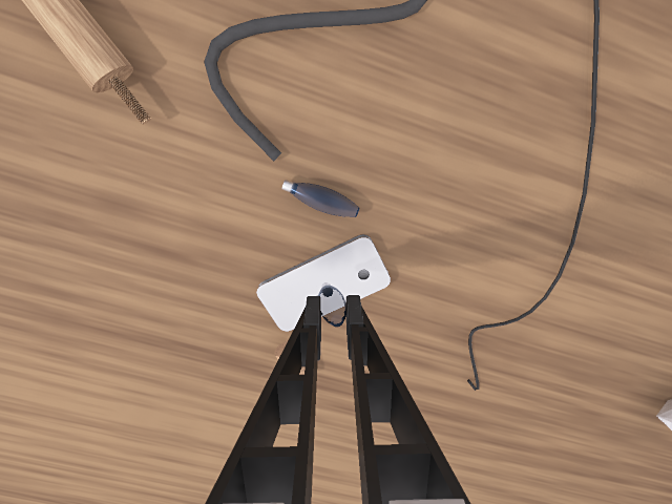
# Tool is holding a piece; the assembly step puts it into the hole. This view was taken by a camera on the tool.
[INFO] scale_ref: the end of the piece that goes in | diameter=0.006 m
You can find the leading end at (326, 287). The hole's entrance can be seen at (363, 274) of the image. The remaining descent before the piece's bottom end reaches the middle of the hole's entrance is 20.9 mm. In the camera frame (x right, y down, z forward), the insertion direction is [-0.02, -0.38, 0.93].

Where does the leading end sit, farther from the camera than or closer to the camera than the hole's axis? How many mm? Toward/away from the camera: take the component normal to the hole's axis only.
4.4 mm closer
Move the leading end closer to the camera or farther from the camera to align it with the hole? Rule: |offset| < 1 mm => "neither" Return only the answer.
farther
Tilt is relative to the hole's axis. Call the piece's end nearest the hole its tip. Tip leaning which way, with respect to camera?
Away from the camera.
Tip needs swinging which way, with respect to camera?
Toward the camera.
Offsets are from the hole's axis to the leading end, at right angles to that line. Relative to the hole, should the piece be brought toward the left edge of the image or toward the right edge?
It should be brought toward the right edge.
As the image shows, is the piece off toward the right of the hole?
No
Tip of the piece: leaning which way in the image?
Left
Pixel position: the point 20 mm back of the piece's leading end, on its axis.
(330, 300)
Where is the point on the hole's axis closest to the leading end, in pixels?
(366, 290)
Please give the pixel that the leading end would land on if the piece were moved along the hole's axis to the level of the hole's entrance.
(326, 271)
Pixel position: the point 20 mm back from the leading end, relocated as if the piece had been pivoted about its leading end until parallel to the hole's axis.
(325, 304)
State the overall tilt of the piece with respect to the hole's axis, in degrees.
10
